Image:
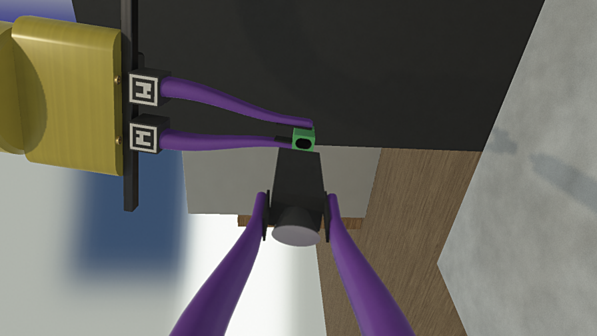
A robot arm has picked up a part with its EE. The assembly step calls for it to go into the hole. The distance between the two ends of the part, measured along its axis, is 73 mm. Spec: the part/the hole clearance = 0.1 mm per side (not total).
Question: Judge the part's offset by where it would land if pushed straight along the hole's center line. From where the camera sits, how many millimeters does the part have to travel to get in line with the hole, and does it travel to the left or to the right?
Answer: 3.0 mm, to the right
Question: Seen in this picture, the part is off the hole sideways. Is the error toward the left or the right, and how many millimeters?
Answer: Toward the left, 3.0 mm
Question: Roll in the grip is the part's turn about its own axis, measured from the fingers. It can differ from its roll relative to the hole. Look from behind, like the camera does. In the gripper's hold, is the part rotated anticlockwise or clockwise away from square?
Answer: It's rotated clockwise by 7 degrees.
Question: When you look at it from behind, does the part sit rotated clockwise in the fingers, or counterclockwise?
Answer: clockwise
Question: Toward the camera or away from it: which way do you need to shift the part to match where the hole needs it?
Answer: Away
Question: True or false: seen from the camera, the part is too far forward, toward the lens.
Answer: True
